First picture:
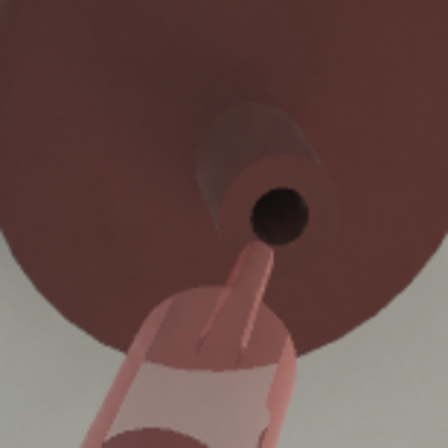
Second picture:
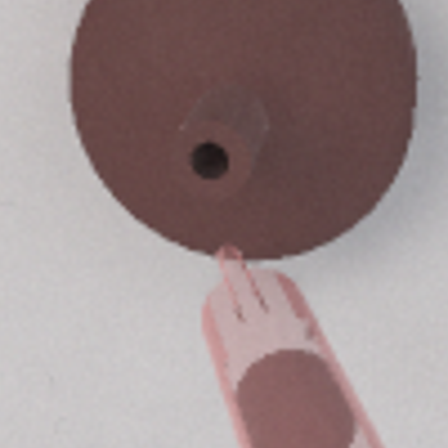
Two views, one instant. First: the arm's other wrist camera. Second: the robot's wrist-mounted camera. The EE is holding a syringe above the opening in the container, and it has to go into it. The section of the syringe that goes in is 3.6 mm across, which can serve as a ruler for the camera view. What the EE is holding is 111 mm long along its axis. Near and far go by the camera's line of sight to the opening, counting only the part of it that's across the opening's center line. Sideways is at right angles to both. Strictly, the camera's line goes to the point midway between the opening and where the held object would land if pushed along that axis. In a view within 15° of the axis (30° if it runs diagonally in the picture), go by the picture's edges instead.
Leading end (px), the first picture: (257, 258)
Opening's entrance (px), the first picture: (279, 217)
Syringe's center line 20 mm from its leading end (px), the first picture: (221, 345)
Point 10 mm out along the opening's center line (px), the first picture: (295, 246)
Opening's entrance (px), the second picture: (209, 161)
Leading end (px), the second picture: (227, 255)
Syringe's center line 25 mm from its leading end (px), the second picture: (256, 321)
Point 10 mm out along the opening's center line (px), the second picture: (199, 181)
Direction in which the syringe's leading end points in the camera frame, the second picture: [-0.24, -0.39, 0.89]
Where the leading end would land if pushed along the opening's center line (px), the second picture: (253, 190)
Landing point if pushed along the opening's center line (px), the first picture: (218, 174)

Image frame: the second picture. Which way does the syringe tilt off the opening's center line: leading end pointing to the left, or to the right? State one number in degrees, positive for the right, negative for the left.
-13

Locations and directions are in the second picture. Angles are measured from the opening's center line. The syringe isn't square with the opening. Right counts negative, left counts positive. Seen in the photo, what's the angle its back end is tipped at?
-13°

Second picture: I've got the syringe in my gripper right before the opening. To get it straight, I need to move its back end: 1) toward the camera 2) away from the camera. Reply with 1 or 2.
2

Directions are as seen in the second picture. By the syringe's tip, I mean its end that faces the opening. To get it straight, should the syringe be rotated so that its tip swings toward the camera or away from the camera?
Toward the camera

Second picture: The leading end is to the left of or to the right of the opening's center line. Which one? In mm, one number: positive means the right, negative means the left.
7.5

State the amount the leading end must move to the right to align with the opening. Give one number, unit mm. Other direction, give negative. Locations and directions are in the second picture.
-7.5

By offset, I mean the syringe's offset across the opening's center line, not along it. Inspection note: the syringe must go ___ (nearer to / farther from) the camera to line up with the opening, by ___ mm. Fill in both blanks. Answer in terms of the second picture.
Nearer to, 1.2 mm

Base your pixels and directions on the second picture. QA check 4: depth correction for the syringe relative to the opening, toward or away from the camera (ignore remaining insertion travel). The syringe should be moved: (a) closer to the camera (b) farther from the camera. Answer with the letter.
a
